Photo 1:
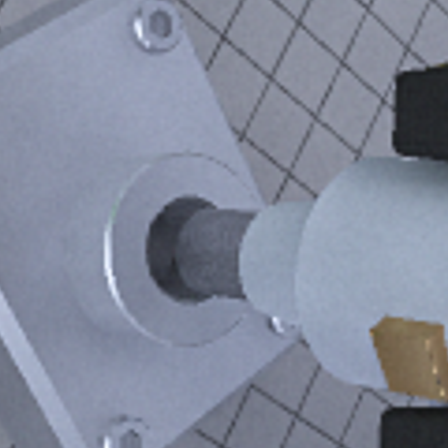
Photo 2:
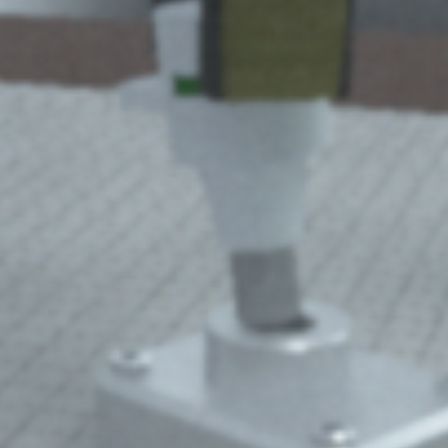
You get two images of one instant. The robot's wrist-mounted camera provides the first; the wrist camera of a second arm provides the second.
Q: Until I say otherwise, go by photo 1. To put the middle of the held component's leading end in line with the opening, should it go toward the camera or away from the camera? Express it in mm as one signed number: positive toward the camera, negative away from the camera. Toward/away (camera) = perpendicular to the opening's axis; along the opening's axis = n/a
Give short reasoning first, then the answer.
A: Photo 1: tip at (206, 250), opening at (190, 250)
Photo 2: tip at (269, 315), opening at (278, 320)
Let g be the gap along the axis, d the offset away from photo 1's camera, and s the offset downward in photo 1
s ≈ 0.0 mm
In photo 1 it looks 1.7 mm out along the axis: 0.57 g + 0.82 d = 1.7
In photo 2 it looks 0.6 mm out along the axis: 0.95 g - 0.1 d + 0.3 s = 0.6
Solving: g = 0.8 mm, d = 1.5 mm
Answer: +1.5
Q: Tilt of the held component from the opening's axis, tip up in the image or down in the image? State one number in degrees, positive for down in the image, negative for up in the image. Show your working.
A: Tip at (206, 250)
30 mm back along its center line: (422, 277)
If it were straight, that would be at (396, 254)
The difference has a component of 22.0 px down in the image
At about 10.71 px/mm, that's 22.0 / 10.71 = 2.1 mm
Its tail end leans asin(2.1 / 30) = 4° that way, so its tip points up in the image
Answer: -4
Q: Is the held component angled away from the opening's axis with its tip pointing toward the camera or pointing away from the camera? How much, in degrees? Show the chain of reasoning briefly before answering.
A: Tip at (206, 250)
30 mm back along its center line: (422, 277)
If it were straight, that would be at (396, 254)
The difference has a component of 29.4 px away from the camera
At about 7.74 px/mm, that's 29.4 / 7.74 = 3.8 mm
Its tail end leans asin(3.8 / 30) = 7° that way, so its tip points toward the camera
Answer: toward, 7°
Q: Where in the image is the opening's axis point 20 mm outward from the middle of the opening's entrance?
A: (309, 253)
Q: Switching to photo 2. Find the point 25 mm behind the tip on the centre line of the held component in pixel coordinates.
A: (250, 142)
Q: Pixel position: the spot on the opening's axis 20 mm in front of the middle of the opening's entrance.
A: (284, 183)
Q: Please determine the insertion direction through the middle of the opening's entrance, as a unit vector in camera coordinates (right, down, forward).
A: [-0.02, 0.94, 0.34]
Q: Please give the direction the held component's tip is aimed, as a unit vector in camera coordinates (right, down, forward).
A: [0.12, 0.95, 0.30]
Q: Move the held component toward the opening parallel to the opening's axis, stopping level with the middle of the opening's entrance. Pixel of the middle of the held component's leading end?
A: (269, 321)
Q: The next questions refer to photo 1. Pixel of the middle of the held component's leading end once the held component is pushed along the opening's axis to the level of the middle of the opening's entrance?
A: (201, 250)
